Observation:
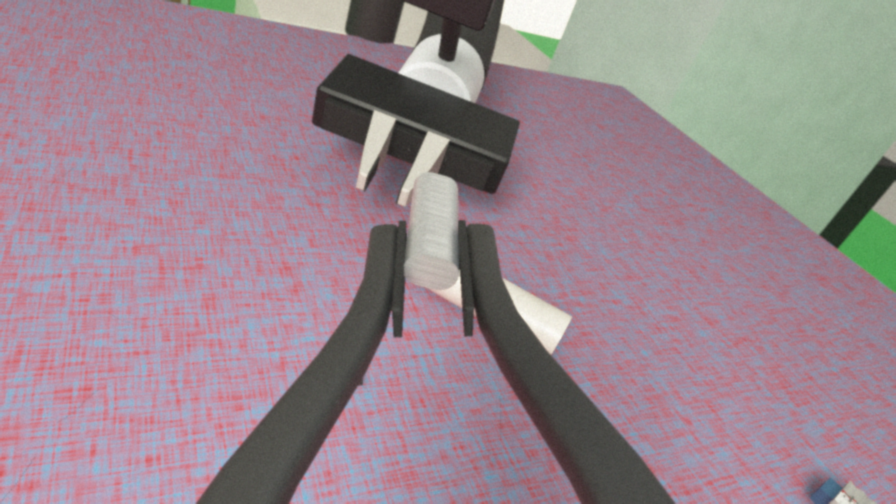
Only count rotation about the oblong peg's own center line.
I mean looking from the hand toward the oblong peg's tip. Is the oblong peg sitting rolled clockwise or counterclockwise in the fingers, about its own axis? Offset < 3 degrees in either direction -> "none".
clockwise
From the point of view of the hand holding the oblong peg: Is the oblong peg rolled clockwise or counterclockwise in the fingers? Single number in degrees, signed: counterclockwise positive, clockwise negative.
-17
